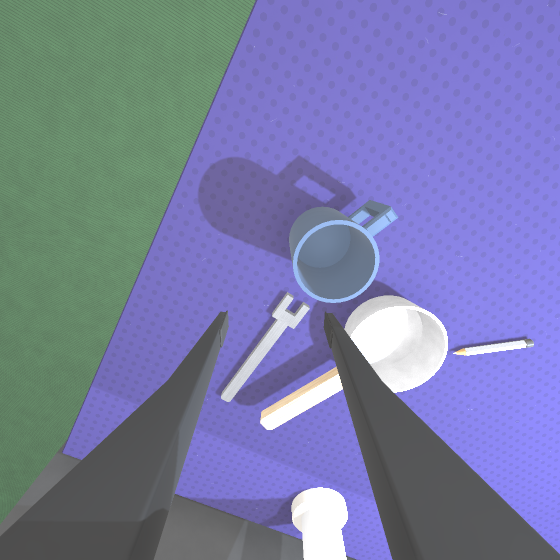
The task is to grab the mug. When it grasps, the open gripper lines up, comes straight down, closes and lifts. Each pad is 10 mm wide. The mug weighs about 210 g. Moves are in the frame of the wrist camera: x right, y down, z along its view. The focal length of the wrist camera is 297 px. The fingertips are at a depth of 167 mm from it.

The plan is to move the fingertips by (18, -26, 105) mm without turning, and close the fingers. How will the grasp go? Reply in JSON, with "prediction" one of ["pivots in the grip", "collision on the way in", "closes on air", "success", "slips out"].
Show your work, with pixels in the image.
Open fingertips: (267, 274) and (326, 275)
Their height above the table: 76 mm
Way in: clear.
The fingers overlap it by 18 mm from their tips.
Width at the pads: 9 mm
Once gripped, the pads press on it head-on.
Weight: about 210 g
Center of mass: (331, 244), 41 mm horizontally from the middle of where it's gripped
The pads can hold that.
Answer: {"prediction": "success"}

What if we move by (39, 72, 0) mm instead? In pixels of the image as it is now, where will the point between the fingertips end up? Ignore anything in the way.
(345, 446)

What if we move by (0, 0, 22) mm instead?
(276, 314)
